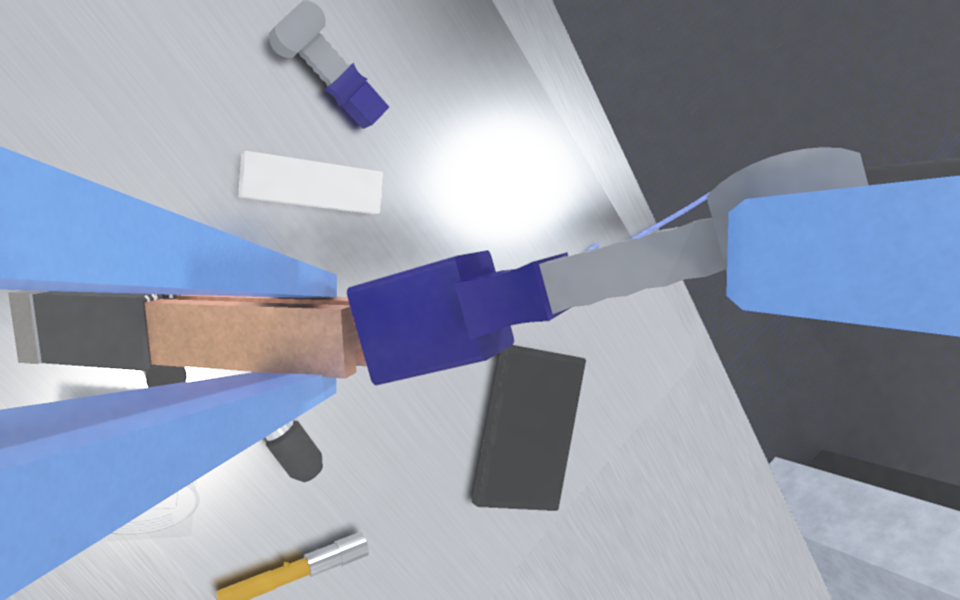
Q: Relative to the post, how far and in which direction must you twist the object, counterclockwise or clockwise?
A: Twist it 3° counterclockwise.
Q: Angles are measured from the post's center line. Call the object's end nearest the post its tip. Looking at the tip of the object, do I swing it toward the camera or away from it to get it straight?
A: Toward
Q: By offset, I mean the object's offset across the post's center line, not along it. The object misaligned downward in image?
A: No
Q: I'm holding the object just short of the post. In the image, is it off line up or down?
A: up
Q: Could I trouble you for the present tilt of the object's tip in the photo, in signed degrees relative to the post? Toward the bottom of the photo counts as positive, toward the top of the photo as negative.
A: +15°
